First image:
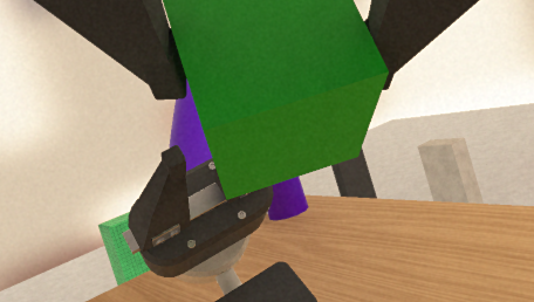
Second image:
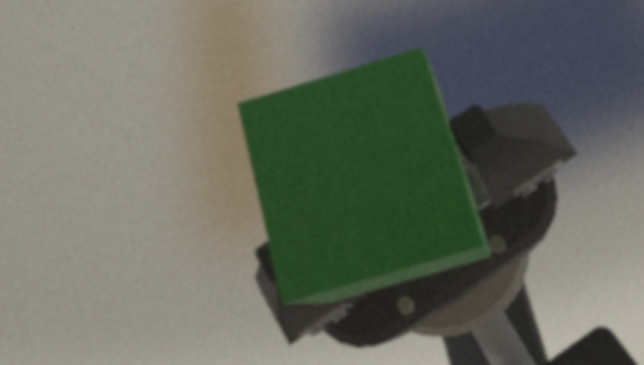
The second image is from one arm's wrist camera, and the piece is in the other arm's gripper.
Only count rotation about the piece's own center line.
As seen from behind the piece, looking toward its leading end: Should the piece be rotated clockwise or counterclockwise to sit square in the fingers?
Clockwise
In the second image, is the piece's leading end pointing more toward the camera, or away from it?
Toward
